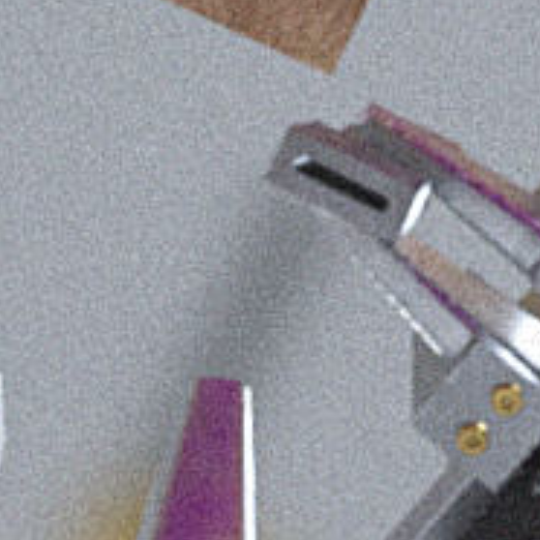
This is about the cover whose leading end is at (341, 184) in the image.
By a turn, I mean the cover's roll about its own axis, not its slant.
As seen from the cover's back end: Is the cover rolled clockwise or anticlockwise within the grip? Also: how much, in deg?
14° clockwise

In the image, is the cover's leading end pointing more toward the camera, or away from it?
toward

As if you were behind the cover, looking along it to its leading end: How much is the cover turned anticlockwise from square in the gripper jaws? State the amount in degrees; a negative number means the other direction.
-14

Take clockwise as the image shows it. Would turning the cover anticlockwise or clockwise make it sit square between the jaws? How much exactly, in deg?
14° clockwise
